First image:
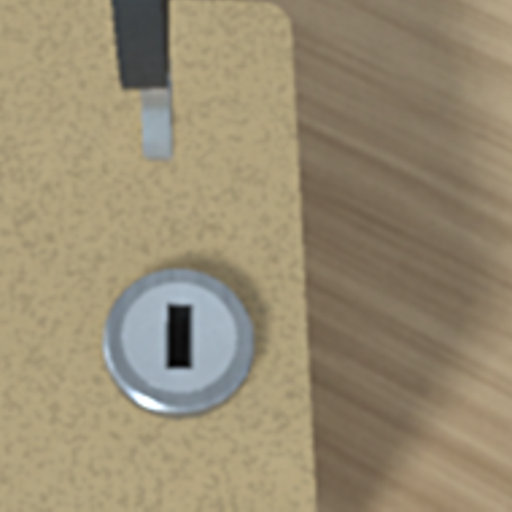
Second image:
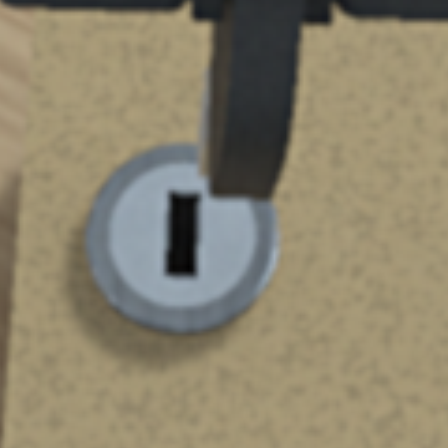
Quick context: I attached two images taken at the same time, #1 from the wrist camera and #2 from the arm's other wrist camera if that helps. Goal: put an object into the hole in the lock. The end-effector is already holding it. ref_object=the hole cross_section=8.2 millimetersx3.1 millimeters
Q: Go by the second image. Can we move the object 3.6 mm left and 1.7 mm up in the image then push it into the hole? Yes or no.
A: No. Swing the object's back end 4° left, pivoting on its lower end. Then make that move, and slide it straight in.
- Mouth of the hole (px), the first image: (179, 336)
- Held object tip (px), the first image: (160, 150)
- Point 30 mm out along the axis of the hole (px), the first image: (191, 213)
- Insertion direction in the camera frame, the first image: [-0.04, 0.66, 0.75]
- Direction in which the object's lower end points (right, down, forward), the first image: [0.03, 0.65, 0.76]
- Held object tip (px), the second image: (215, 138)
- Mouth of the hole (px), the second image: (182, 234)
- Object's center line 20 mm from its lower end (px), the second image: (234, 58)
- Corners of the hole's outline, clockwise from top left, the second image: (168, 191), (201, 192), (197, 278), (163, 277)
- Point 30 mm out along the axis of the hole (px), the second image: (173, 149)
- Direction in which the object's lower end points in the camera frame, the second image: [-0.11, 0.35, 0.93]
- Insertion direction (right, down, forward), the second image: [-0.03, 0.35, 0.93]
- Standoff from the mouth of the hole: 39.6 mm
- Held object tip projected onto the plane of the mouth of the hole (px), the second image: (220, 252)
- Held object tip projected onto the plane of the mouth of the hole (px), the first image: (149, 322)

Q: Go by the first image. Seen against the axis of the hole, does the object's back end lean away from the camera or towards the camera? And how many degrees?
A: 0°
